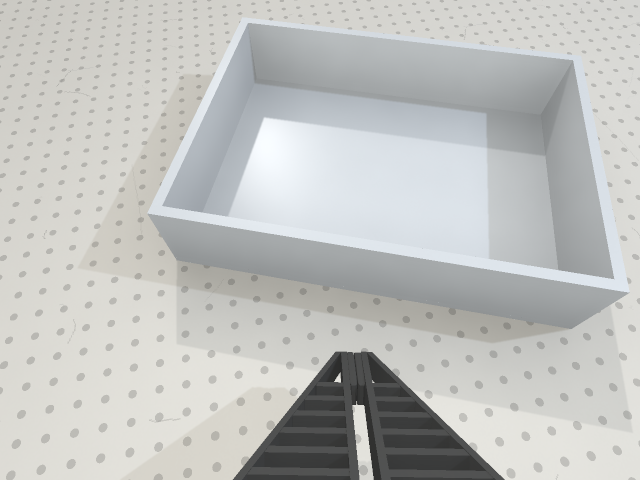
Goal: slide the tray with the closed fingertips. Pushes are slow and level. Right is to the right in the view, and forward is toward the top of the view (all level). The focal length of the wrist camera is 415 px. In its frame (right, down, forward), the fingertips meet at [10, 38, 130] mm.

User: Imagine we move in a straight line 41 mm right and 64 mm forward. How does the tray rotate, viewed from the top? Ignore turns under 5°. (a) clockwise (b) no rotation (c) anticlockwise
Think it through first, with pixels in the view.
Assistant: The push goes from [353, 361] to [452, 195].
In the view, it goes mostly up.
The center of mass is at [384, 163]. Projected to the push's height, it's at [389, 141].
The push's line passes right of the center of mass.
Pushing up, right of the center of mass, turns it counterclockwise.
Answer: c
